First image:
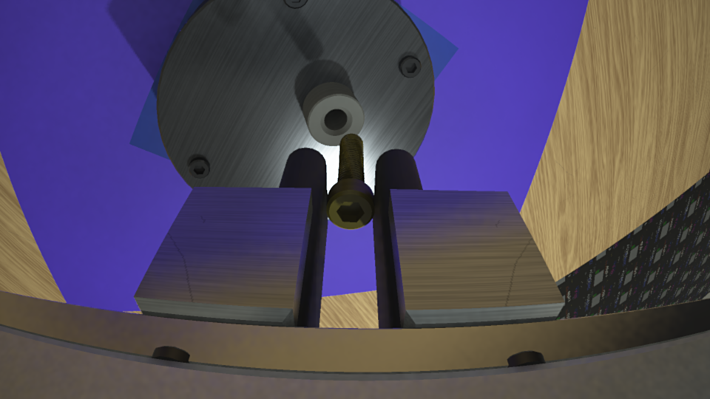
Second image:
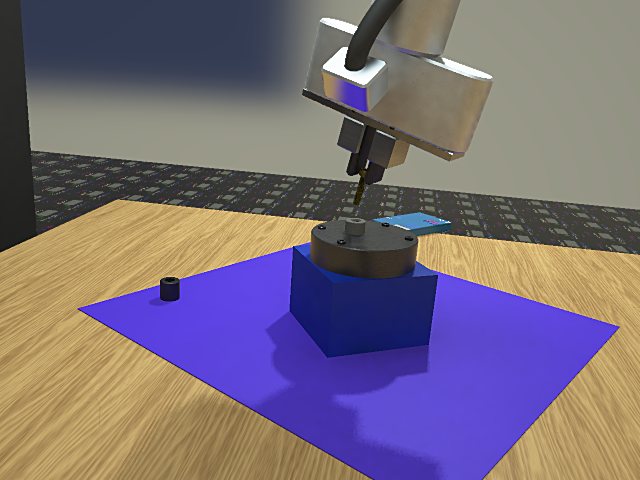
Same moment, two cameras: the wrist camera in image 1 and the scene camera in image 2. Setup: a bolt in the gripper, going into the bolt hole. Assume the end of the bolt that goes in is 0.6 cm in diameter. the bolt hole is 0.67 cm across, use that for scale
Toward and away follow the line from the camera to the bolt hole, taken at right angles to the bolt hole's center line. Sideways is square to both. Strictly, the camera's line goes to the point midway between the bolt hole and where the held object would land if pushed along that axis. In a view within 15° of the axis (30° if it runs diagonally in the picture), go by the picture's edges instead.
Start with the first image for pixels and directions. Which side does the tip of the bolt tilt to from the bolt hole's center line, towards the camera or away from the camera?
Away

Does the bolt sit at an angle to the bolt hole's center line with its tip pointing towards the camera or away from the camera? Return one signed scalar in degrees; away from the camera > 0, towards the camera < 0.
9

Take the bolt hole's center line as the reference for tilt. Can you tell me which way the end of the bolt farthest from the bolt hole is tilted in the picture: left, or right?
Left

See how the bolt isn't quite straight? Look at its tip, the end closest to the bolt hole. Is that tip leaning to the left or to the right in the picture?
Right
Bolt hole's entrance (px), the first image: (336, 121)
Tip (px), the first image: (351, 143)
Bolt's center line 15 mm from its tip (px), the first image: (351, 173)
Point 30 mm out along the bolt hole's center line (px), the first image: (365, 180)
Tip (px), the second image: (356, 204)
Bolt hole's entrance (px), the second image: (355, 220)
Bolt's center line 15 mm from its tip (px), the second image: (361, 187)
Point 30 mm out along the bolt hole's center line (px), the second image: (359, 183)
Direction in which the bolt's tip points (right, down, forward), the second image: [-0.24, 0.86, 0.46]
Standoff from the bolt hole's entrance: 13.3 mm
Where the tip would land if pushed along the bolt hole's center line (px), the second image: (354, 220)
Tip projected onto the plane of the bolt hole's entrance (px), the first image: (340, 121)
